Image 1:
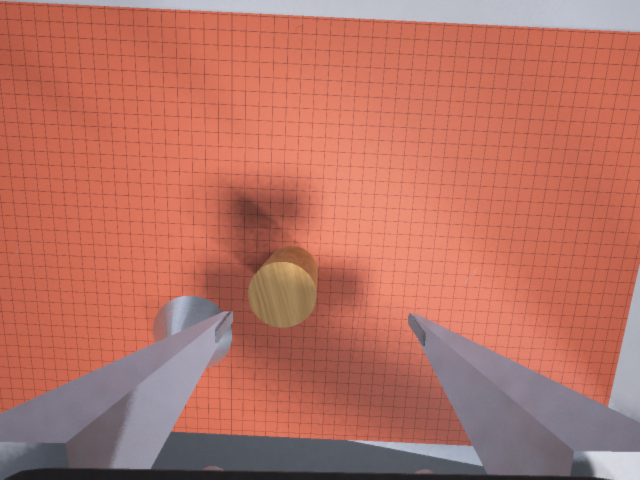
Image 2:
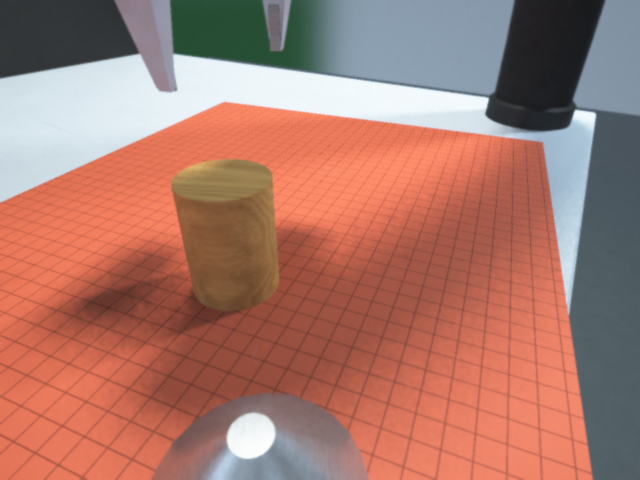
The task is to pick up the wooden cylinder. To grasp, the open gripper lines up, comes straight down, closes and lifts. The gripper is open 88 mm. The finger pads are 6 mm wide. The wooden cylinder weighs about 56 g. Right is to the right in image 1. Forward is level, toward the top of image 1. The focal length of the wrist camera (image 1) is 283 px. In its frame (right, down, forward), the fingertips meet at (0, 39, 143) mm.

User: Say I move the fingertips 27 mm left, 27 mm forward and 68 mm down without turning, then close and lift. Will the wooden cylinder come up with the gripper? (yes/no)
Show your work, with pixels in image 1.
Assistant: Open fingertips: (223, 241) and (344, 243)
Their height above the table: 35 mm
Way in: clear.
Between the pads: nothing. They close 6 mm to the side of it.
Answer: no

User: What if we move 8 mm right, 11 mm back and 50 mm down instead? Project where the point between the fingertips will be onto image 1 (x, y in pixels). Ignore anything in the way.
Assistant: (331, 301)

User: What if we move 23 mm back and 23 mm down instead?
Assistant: (320, 337)

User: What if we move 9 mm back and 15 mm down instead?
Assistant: (320, 320)

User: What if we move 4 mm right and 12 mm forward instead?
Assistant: (328, 294)
